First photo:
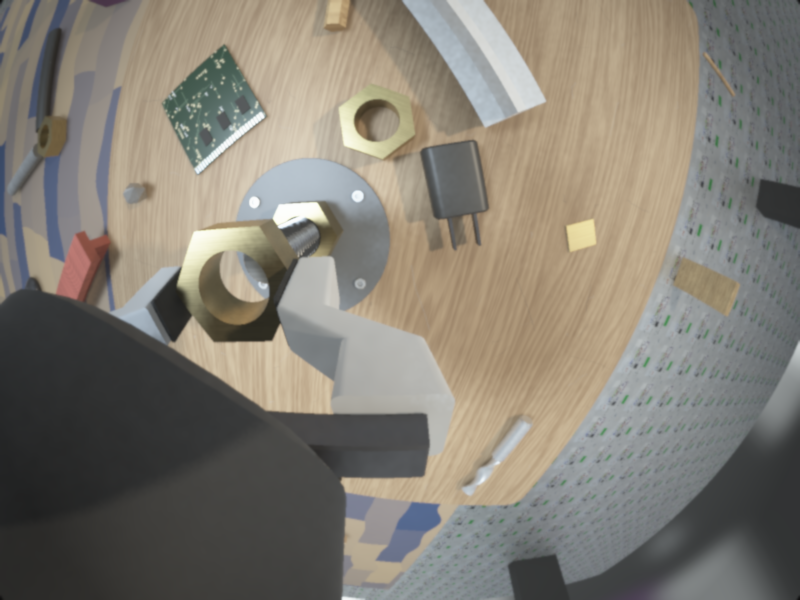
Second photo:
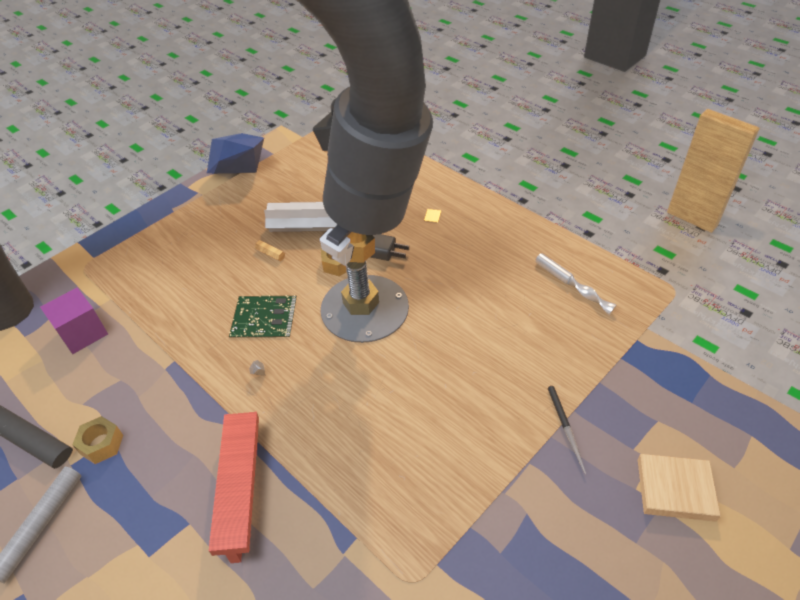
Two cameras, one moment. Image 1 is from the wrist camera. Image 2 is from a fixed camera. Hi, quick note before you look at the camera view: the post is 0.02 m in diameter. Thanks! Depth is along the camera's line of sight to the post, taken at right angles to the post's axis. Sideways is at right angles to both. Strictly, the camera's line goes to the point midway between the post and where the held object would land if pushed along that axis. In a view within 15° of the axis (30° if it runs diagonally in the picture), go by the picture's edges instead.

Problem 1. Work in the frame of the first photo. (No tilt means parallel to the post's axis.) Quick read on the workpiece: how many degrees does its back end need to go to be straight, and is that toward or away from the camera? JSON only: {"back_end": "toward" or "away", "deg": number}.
{"back_end": "away", "deg": 9}
